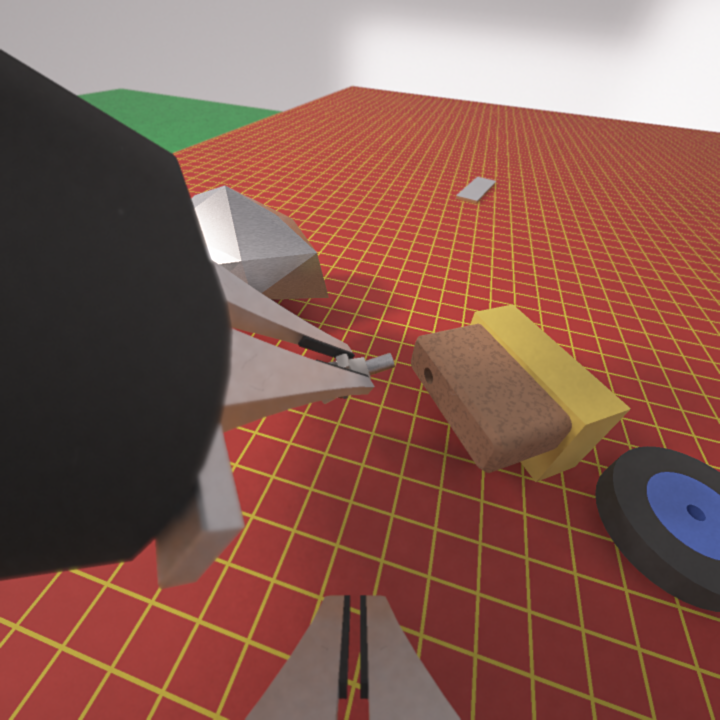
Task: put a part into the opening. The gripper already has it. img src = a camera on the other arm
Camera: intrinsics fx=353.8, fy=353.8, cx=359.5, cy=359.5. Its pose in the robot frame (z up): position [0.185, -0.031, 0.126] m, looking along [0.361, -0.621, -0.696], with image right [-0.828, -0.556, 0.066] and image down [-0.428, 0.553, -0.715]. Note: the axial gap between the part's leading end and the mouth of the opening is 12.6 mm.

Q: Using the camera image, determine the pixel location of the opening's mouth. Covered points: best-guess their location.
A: (428, 375)
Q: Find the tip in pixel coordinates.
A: (392, 360)
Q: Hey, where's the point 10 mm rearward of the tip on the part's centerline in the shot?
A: (368, 368)
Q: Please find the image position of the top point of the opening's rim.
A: (426, 367)
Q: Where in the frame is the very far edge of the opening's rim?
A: (424, 376)
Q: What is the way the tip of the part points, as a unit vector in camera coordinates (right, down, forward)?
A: [0.95, -0.31, -0.03]
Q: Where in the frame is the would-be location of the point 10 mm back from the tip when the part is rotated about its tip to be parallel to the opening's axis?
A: (368, 365)
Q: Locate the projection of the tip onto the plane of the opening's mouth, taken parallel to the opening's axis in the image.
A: (421, 353)
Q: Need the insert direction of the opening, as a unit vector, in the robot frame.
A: [-0.57, -0.82, 0.00]
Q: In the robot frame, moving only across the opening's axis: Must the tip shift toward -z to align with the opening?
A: yes
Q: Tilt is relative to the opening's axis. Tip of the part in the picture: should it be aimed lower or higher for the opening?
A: lower
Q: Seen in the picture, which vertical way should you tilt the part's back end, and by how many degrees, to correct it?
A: Up, 5°
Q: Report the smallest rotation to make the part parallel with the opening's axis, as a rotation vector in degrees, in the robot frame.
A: [15, -10, 9]
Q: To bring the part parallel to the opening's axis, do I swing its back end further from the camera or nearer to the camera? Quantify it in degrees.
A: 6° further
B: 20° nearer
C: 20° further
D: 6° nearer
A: B
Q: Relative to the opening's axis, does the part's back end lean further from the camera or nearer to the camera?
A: further
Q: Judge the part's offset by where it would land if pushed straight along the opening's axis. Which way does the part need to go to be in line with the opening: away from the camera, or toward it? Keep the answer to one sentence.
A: It needs to go toward the camera.
